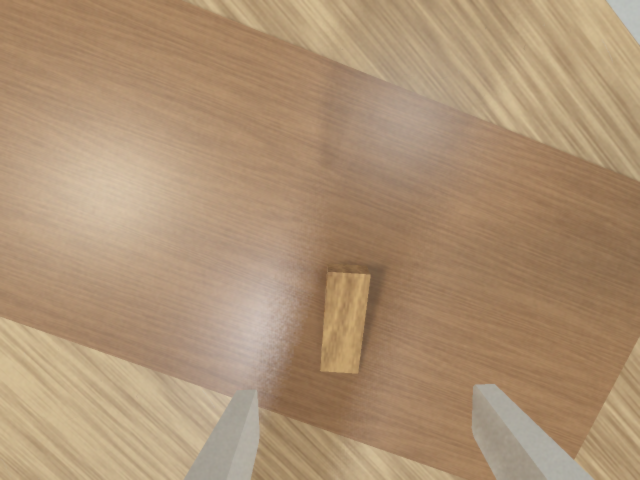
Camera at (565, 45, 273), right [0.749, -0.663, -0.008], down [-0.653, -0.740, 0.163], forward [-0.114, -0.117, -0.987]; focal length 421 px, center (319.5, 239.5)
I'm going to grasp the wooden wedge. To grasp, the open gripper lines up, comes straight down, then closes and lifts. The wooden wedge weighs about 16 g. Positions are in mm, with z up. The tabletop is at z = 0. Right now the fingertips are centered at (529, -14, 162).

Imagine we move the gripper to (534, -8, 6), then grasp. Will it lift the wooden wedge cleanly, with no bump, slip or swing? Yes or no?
Yes

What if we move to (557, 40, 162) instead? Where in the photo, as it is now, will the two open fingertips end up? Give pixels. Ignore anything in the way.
(198, 207) and (430, 200)

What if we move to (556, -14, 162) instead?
(330, 355) and (549, 349)

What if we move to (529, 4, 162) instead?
(214, 367) and (432, 362)

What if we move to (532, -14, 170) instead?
(260, 423) and (489, 418)

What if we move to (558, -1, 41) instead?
(313, 243) and (423, 240)

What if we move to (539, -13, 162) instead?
(280, 389) and (496, 384)

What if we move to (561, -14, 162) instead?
(342, 342) and (563, 337)

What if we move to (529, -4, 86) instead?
(269, 305) and (402, 302)
